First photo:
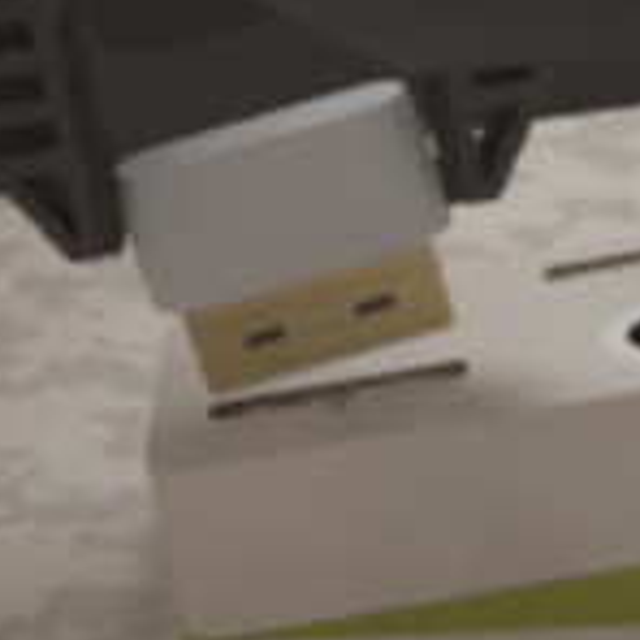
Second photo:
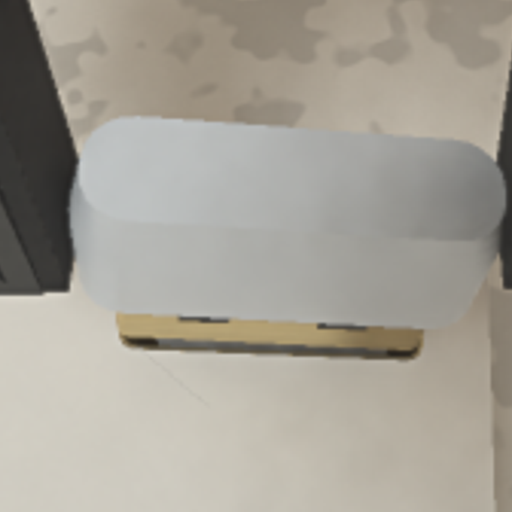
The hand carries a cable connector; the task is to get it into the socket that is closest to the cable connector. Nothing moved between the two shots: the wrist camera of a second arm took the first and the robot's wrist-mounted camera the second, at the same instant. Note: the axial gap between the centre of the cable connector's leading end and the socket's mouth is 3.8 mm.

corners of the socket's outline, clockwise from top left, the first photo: (212, 404), (465, 359), (467, 374), (210, 420)

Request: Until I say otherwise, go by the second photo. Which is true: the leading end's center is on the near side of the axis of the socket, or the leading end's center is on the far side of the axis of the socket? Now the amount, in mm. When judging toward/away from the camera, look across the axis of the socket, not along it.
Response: near side, 1 mm

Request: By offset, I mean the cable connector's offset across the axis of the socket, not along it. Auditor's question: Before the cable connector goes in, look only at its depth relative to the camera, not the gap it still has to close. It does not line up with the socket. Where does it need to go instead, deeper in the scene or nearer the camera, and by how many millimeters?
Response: Deeper in the scene, 1 mm
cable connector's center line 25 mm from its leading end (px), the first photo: (268, 157)
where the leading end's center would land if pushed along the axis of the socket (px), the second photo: (271, 338)

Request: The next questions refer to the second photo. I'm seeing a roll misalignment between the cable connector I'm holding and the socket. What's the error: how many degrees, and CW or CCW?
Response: 2° CCW

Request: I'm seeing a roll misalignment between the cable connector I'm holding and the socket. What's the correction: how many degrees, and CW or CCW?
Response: 2° CW
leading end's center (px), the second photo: (270, 323)
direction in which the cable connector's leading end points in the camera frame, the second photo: [-0.13, 0.46, 0.88]

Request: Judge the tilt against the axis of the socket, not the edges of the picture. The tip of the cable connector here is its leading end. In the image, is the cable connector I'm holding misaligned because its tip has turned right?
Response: No

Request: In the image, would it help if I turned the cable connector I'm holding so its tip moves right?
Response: Yes
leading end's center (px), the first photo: (333, 356)
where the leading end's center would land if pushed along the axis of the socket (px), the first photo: (339, 386)
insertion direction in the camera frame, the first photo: [0.16, 0.86, 0.48]
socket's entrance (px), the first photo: (339, 389)
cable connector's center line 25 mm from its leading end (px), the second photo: (293, 200)
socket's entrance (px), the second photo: (272, 329)
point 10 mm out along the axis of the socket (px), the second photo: (269, 286)
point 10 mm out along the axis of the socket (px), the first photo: (322, 310)

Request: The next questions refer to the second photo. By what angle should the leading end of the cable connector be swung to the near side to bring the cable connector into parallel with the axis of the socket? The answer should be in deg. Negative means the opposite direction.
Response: 1
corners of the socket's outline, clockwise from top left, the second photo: (127, 301), (418, 314), (418, 357), (121, 344)
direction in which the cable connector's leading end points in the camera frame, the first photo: [0.26, 0.85, 0.47]

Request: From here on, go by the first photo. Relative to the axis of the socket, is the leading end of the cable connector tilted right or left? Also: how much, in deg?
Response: right, 6 deg

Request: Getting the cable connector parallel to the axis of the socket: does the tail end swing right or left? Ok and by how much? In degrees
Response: right, 6 deg

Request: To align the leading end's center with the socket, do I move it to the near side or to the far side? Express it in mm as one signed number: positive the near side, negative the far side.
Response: 1

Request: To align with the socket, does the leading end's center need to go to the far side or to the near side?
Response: near side
